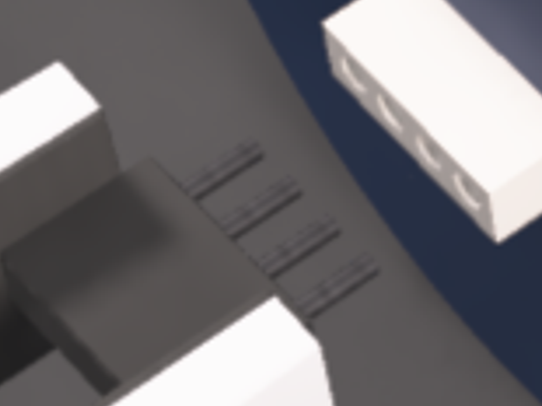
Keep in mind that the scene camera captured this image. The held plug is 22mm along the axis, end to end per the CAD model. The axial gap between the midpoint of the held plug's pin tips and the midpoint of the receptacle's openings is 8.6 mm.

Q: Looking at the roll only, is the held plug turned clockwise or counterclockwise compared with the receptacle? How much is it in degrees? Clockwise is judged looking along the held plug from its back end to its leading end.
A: 0°
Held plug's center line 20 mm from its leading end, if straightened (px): (104, 345)
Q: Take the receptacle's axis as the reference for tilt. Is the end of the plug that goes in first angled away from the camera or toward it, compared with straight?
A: away
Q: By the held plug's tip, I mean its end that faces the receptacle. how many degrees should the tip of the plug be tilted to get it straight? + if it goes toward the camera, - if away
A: +3°
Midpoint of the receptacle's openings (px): (409, 132)
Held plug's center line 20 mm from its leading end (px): (106, 343)
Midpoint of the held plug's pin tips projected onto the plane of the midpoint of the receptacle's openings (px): (400, 147)
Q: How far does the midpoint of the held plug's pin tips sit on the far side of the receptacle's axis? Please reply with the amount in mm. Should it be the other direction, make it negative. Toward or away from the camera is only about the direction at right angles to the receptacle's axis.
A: 4.4
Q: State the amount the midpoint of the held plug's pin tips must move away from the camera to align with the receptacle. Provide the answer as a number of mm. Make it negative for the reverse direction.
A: -4.4
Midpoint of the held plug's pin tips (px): (314, 205)
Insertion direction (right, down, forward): [0.76, -0.52, 0.40]
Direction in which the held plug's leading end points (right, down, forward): [0.74, -0.51, 0.44]
